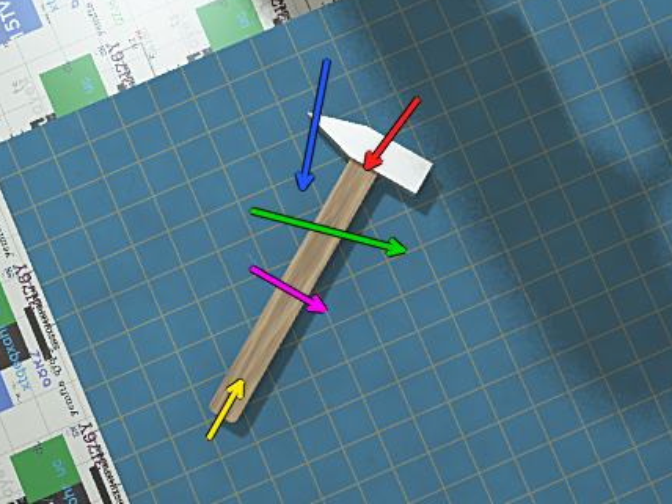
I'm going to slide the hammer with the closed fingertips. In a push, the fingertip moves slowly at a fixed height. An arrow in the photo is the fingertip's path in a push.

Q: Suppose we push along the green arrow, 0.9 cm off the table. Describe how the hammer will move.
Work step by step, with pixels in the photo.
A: The push goes from [252, 211] to [402, 250].
In the photo, it goes mostly right.
The center of mass is at [366, 171].
The push's line passes below the center of mass.
Pushing right, below the center of mass, turns it counterclockwise.
Answer: It slides, and turns counterclockwise by about 60° (seen from above).
